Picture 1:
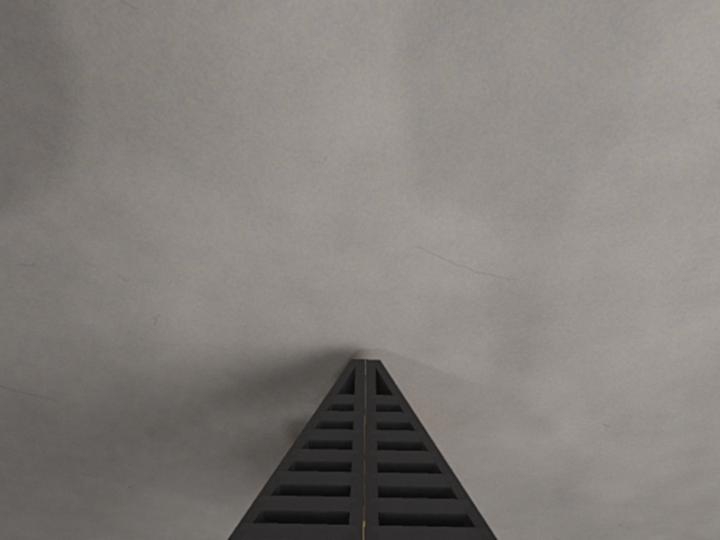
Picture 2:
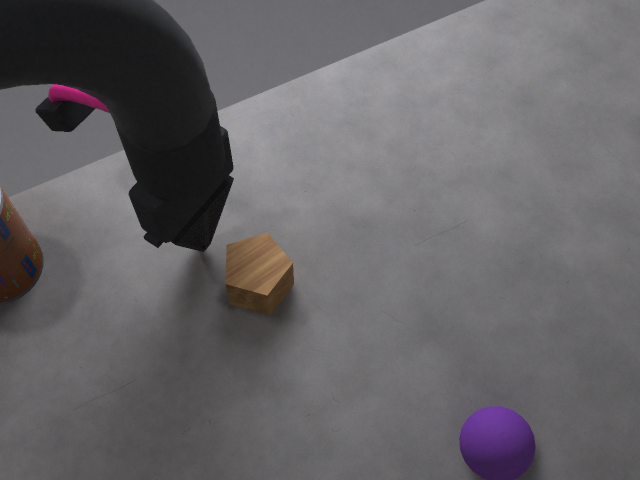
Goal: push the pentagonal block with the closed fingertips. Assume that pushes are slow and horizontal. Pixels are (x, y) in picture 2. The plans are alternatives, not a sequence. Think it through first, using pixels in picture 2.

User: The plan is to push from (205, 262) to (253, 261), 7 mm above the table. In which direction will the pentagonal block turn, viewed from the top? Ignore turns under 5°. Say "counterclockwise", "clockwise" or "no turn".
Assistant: Center of mass: (257, 274)
Looking along the push, its line passes 19 mm left of the center of mass.
Pushing on the left turns it clockwise.
Answer: clockwise

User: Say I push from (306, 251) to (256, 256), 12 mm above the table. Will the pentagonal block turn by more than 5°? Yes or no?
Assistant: Center of mass: (257, 274)
Looking along the push, its line passes 21 mm right of the center of mass.
Pushing on the right turns it counterclockwise.
Answer: Yes
